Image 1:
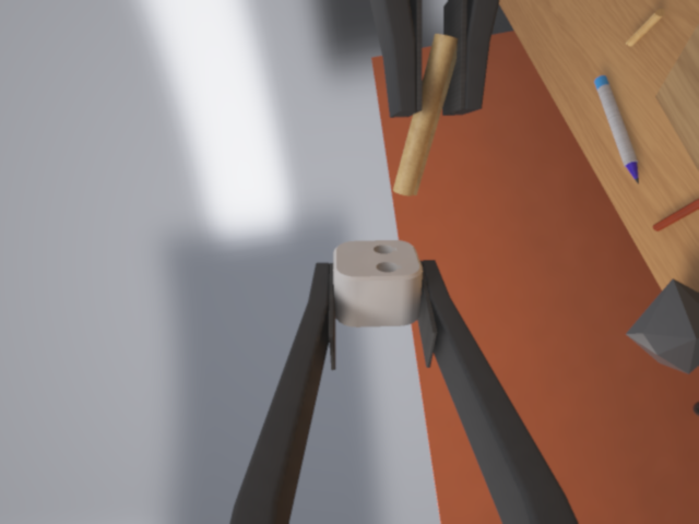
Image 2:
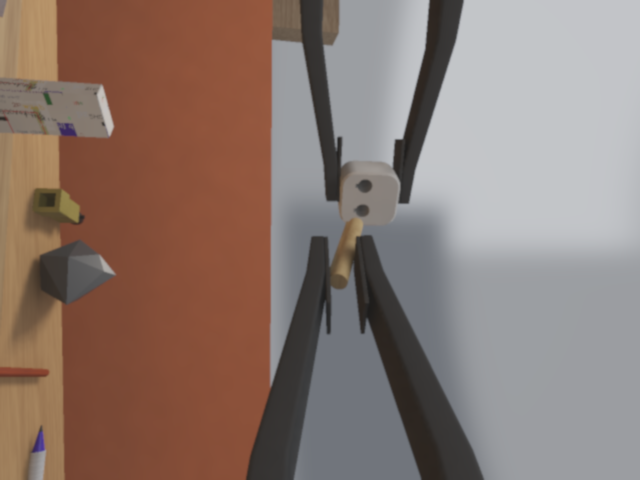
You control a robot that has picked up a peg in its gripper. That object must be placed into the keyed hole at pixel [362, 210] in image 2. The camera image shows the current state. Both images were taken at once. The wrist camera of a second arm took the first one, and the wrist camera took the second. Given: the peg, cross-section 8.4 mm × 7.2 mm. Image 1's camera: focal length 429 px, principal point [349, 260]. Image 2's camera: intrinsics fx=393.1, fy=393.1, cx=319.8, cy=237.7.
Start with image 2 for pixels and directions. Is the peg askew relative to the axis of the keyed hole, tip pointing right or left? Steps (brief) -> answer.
Tip at [355, 224]
30 mm back along its center line: [346, 255]
If it were straight, that would be at [362, 255]
The difference has a component of 15.8 px left
At about 2.36 px/mm, that's 15.8 / 2.36 = 6.7 mm
Its tail end leans asin(6.7 / 30) = 13° that way, so its tip points right
Answer: Right
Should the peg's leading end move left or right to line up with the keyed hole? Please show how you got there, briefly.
Tip at [355, 224], keyed hole at [362, 210]
Gap along the axis ≈ 23.8 mm
Pushed straight in, it lands at [351, 204]
Its miss has a component of 9.1 px left
Scale that way ≈ 1.84 px/mm
Offset = 9.1 / 1.84 = 4.9 mm
Answer: Right
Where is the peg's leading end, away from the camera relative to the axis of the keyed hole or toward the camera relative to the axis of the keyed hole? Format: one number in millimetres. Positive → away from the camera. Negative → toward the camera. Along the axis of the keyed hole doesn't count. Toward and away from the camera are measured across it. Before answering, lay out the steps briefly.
Image 2: tip at [355, 224], keyed hole at [362, 210]
Image 1: tip at [403, 192], keyed hole at [383, 249]
Let g be the gap along the axis, d the offset away from image 2's camera, and s the offset to the right in image 2
s ≈ -5.0 mm
In image 2 it looks 5.6 mm out along the axis: 0.43 g + 0.9 d + 0.02 s = 5.6
In image 1 it looks 20.2 mm out along the axis: 0.9 g + 0.4 d - 0.17 s = 20.2
Solving: g = 23.7 mm, d = -5.0 mm
Answer: -5.0
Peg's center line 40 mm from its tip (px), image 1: [436, 70]
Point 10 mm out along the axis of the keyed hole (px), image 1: [383, 225]
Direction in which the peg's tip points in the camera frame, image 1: [-0.21, 0.88, 0.43]
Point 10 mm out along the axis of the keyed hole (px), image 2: [364, 218]
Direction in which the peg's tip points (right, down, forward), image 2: [0.21, -0.47, 0.85]
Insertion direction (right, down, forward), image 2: [-0.02, -0.48, 0.88]
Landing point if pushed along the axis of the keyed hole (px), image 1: [400, 252]
